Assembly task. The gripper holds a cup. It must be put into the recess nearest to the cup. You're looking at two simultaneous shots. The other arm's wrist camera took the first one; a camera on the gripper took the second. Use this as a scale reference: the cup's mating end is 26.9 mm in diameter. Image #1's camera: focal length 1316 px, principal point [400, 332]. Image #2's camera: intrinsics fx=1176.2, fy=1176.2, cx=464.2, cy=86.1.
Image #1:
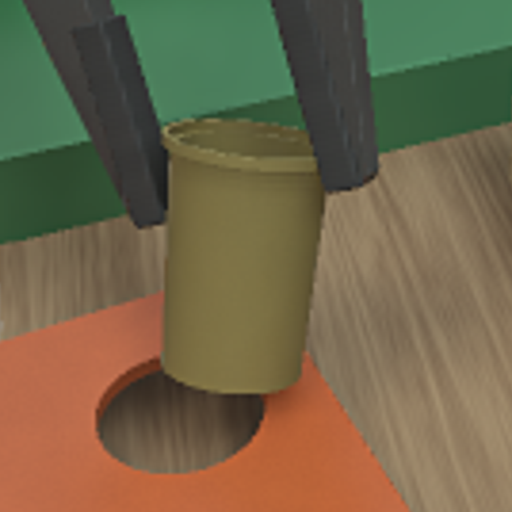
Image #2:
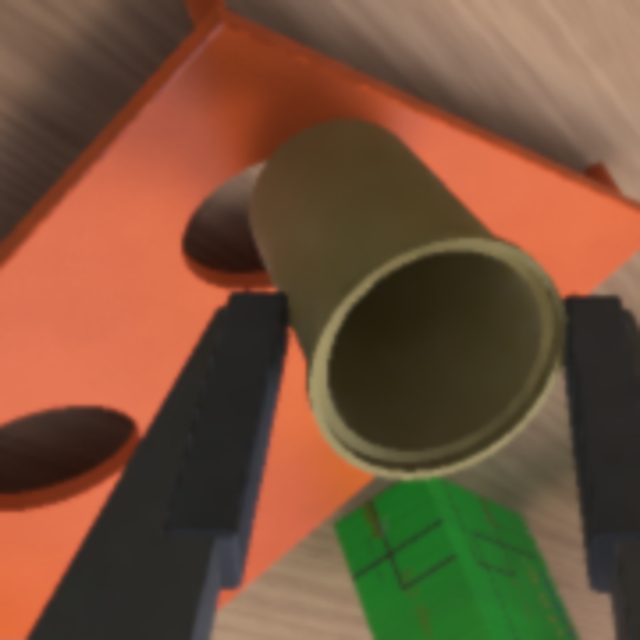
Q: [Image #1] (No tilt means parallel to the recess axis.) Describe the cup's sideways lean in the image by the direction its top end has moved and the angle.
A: Right, 12°
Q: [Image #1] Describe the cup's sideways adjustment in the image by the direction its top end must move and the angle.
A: Left, 12°
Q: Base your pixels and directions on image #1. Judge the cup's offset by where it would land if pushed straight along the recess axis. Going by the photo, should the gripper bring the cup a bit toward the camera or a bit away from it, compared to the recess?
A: A bit toward the camera, 4 mm.
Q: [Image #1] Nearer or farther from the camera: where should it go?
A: nearer
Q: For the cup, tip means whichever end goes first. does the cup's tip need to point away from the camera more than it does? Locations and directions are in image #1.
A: yes
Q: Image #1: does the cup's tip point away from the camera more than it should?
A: no
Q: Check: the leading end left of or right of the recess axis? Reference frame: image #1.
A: right
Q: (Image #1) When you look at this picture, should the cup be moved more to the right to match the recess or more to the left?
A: left
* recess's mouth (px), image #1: [180, 410]
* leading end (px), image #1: [231, 366]
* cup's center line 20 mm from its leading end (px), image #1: [240, 268]
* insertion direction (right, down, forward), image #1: [0.00, 0.74, 0.68]
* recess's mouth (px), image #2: [284, 224]
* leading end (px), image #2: [338, 202]
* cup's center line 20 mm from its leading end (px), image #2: [379, 264]
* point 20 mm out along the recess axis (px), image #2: [324, 327]
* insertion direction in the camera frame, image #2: [-0.39, -0.68, 0.62]
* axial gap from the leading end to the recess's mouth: 6 mm
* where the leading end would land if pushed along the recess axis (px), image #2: [326, 175]
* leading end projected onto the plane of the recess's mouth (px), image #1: [234, 387]
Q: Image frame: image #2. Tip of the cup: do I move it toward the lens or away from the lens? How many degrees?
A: Toward the lens, 24°
